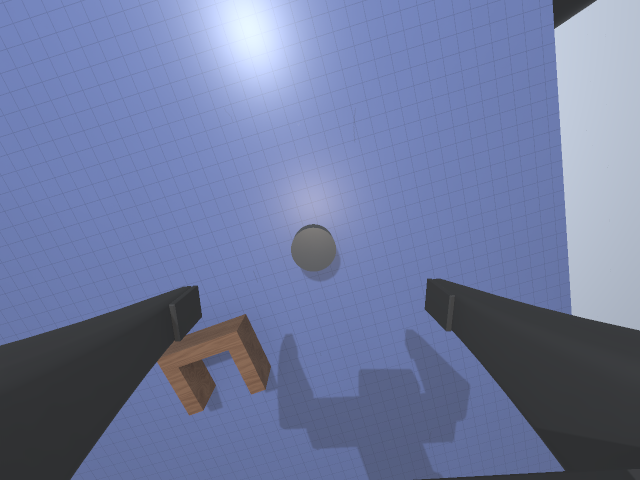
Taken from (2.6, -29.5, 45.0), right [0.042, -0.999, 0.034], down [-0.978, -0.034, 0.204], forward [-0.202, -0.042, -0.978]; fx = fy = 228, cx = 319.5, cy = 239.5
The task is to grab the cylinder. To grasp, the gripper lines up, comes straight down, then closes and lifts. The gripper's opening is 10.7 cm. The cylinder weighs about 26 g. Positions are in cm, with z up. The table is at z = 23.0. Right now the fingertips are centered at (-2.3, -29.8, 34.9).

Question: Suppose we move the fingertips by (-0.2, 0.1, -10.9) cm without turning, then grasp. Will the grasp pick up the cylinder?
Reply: Yes.

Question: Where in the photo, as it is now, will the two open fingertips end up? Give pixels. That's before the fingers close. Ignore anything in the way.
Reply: (255, 249) and (368, 246)

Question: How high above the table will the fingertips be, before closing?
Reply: 1.0 cm

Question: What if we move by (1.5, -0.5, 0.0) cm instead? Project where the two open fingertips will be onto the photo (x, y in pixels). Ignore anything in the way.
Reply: (209, 270) and (439, 264)

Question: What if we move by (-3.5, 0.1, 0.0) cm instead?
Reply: (202, 365) and (413, 357)

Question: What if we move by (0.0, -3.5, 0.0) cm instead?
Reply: (275, 302) and (494, 295)

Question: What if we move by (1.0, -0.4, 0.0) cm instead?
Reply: (207, 282) and (435, 275)
